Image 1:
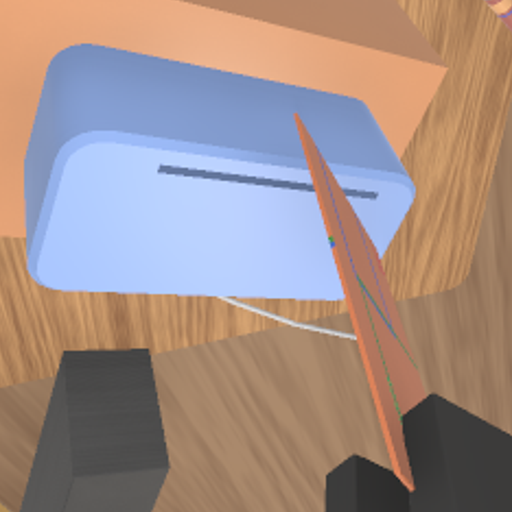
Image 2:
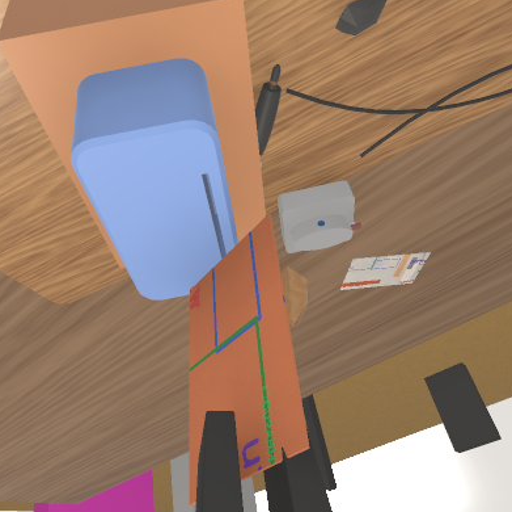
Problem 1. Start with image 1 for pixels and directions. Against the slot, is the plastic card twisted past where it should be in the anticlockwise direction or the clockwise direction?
clockwise
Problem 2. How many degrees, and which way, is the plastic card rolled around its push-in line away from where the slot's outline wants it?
44.4° clockwise.
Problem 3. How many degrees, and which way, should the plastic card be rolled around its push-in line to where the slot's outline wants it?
44.4° counterclockwise.
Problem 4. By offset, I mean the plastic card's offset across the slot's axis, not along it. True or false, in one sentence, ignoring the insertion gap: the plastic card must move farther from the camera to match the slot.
False, it must not move farther from the camera.
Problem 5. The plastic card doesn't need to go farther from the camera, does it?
No, it doesn't.
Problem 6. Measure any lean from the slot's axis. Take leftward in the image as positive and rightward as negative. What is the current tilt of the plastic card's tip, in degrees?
-6.0°
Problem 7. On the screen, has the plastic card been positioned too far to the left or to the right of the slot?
It has been positioned too far to the right.
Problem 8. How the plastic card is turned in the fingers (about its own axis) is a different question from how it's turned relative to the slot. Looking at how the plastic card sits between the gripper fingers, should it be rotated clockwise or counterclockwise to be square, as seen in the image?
Counterclockwise
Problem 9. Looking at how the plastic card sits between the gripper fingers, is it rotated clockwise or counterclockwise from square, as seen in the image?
Clockwise
